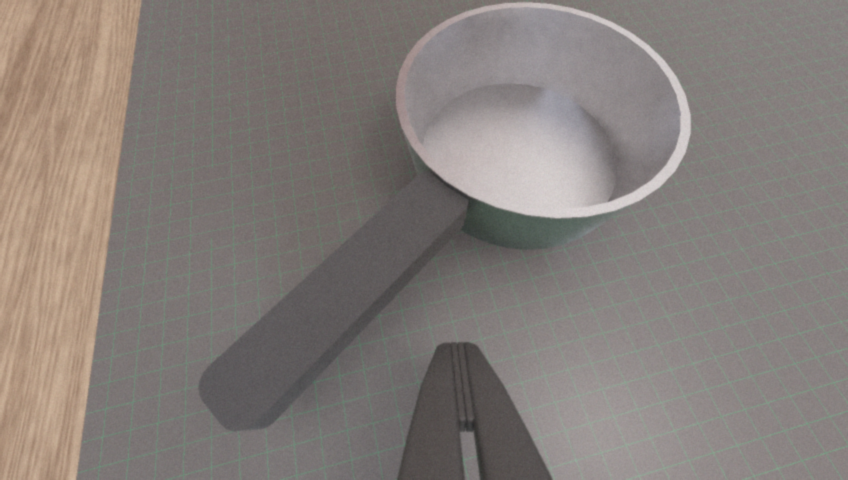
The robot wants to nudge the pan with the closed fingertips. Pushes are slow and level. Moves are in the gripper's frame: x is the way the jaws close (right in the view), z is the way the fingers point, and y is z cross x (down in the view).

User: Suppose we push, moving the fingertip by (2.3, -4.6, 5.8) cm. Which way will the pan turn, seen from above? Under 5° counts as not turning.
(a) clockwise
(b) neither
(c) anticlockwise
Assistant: b
